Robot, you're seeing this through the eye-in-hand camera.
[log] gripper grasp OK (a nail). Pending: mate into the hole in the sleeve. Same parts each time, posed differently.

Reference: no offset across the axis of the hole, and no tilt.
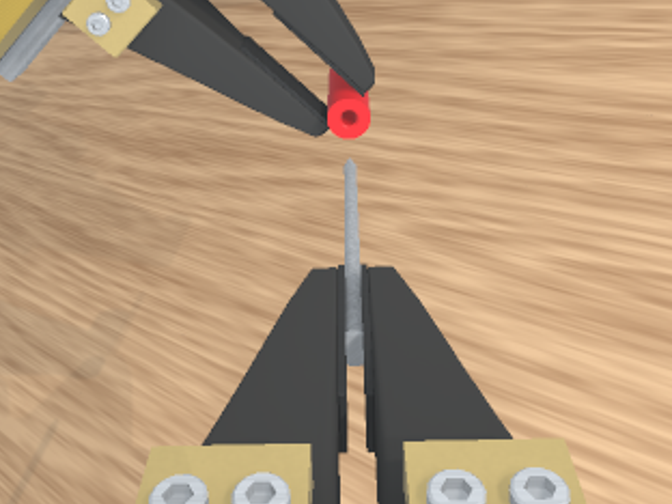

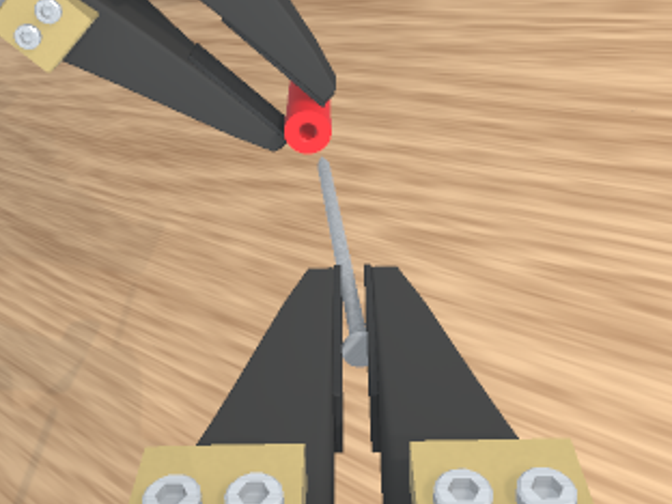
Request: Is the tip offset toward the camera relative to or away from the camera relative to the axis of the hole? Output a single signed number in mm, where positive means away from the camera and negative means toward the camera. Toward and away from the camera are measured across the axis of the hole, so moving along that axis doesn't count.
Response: 2.1
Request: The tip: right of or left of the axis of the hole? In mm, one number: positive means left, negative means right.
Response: -3.5
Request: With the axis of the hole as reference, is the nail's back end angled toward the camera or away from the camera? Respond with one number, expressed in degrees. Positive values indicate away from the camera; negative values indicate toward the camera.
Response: 0
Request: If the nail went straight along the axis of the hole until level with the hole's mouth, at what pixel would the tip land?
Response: (321, 140)
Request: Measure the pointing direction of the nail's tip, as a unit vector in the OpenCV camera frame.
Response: [-0.11, -0.42, 0.90]

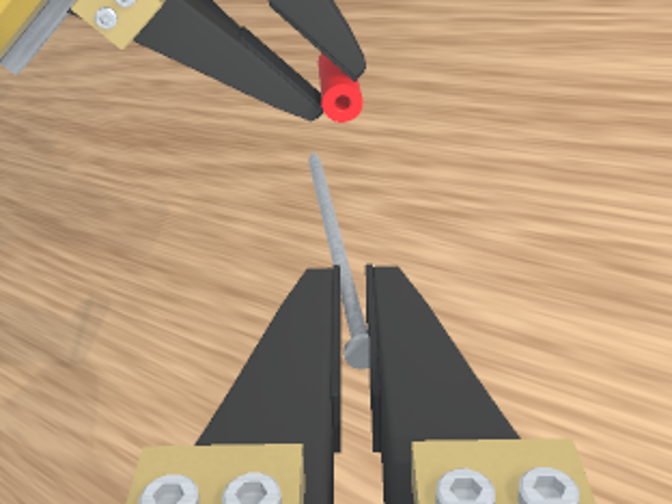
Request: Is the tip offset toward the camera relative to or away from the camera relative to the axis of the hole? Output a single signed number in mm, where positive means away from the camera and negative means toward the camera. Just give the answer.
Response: -4.8
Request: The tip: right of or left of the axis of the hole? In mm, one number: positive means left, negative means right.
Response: 9.3
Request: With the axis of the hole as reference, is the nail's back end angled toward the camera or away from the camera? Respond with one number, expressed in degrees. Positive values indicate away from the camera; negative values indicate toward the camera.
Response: 2
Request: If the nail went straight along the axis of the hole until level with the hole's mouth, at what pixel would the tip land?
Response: (308, 92)
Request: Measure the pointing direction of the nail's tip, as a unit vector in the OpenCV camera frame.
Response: [-0.14, -0.44, 0.88]

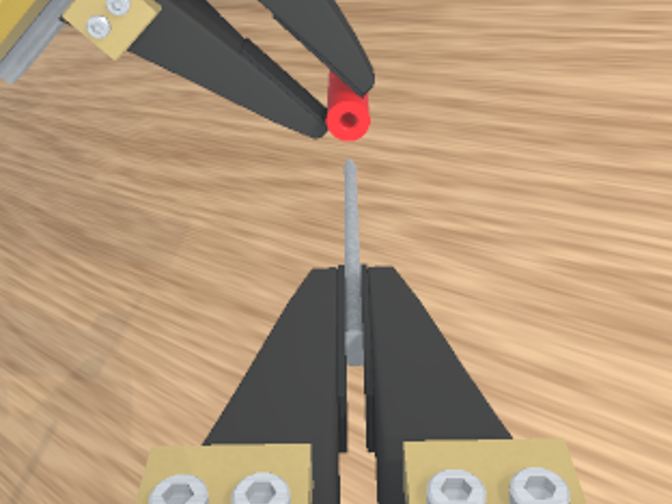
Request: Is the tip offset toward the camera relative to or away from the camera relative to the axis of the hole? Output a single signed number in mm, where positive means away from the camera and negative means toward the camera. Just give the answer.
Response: -0.7
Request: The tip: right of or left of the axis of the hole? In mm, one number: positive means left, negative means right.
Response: -0.1
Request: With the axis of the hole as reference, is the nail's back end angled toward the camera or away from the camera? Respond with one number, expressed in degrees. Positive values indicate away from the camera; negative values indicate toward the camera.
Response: 0
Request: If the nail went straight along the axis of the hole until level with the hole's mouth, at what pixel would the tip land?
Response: (348, 119)
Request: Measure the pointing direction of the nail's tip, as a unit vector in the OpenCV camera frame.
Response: [0.00, -0.41, 0.91]
